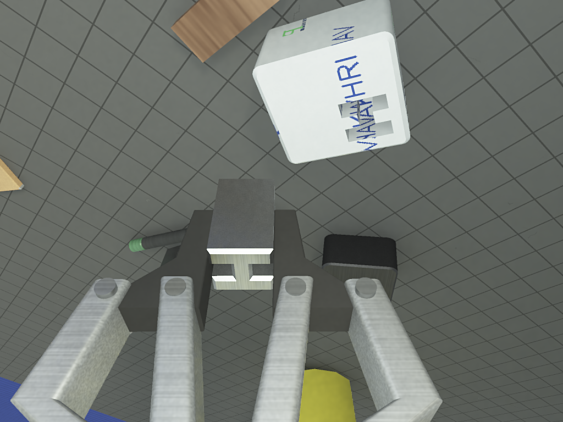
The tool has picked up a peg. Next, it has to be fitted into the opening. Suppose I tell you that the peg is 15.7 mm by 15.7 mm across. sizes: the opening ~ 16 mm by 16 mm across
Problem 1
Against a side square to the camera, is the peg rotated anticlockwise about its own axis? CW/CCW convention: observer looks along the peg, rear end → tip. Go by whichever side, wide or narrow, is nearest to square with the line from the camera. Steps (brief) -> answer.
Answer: Across its tip, its midline runs from [224, 197] to [272, 197]
Square to the camera, that would run from [224, 195] to [272, 199]
So it's rolled about 7° anticlockwise
Answer: Yes
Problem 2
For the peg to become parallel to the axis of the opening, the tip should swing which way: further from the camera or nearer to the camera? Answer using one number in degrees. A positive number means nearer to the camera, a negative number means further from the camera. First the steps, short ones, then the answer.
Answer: If it were straight, the peg would be seen about 46° from end-on
It's seen about 42° from end-on
Its rear end leans 46 - 42 = 4° nearer to the camera, so its tip points further from the camera
Answer: 4
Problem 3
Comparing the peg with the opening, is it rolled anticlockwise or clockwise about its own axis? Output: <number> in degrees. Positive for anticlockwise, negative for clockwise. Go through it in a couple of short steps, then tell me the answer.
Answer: Across its tip, its midline runs from [224, 197] to [272, 197]
Matched to the opening, that would run from [226, 203] to [270, 191]
So it's rolled about 19° clockwise
Answer: -19
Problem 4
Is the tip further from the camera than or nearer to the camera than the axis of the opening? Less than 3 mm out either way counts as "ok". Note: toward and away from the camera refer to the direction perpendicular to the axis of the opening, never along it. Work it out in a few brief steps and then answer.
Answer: Tip at [248, 197], opening at [366, 119]
Gap along the axis ≈ 38.5 mm
Pushed straight in, it lands at [268, 123]
Its miss has a component of 16.0 px further from the camera
Scale that way ≈ 2.42 px/mm
Offset = 16.0 / 2.42 = 6.6 mm
Answer: Further
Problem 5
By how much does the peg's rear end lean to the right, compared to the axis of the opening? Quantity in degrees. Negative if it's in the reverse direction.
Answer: 8
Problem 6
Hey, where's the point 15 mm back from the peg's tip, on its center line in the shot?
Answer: [245, 234]
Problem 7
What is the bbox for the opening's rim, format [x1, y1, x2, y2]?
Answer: [337, 94, 393, 141]
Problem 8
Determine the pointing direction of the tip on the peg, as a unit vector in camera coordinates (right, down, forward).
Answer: [0.00, -0.69, 0.73]
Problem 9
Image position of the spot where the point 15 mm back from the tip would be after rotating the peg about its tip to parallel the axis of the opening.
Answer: [238, 236]
